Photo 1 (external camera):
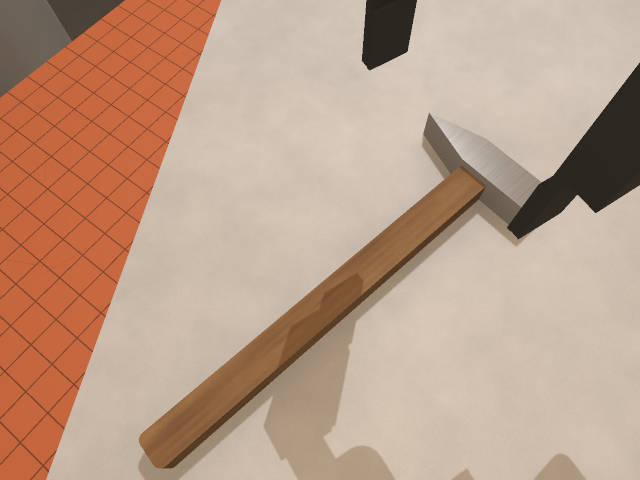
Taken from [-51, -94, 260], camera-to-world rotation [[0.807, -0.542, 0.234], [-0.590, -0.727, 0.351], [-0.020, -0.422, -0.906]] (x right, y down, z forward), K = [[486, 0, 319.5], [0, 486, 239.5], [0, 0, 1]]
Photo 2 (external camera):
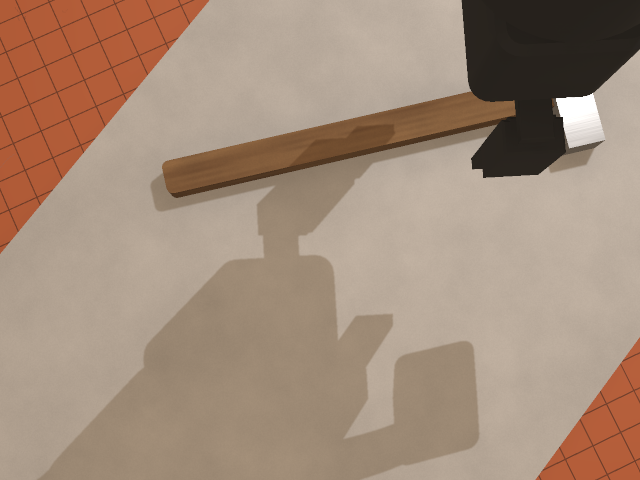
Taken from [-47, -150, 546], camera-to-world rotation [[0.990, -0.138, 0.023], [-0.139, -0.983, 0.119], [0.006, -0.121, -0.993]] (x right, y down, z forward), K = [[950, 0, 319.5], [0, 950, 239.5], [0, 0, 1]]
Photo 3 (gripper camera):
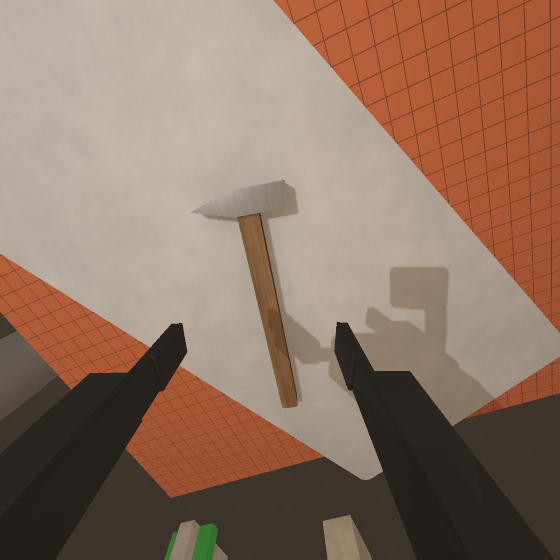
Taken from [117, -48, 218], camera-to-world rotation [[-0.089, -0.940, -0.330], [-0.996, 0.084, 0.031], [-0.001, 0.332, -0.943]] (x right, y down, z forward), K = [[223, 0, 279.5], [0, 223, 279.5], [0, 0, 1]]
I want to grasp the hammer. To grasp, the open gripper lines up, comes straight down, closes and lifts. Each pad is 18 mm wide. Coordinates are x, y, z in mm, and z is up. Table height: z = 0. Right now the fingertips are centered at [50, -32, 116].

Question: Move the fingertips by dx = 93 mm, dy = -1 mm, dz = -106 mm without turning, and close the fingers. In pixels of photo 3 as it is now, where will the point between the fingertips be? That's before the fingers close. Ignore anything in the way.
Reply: [258, 170]

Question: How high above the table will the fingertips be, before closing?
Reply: 10 mm

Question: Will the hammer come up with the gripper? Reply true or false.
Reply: false

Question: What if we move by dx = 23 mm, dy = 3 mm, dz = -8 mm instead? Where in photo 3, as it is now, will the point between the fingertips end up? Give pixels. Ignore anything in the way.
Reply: [251, 292]

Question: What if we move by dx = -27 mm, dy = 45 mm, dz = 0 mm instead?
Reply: [188, 383]

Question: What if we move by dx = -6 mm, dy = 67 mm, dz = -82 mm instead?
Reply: [194, 296]

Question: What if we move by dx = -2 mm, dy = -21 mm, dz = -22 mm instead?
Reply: [296, 317]

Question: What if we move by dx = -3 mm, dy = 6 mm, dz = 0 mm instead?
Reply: [250, 342]

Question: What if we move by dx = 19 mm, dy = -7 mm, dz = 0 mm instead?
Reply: [268, 303]

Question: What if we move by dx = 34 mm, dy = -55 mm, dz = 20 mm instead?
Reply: [385, 280]

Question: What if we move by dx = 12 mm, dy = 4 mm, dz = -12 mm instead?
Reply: [253, 306]
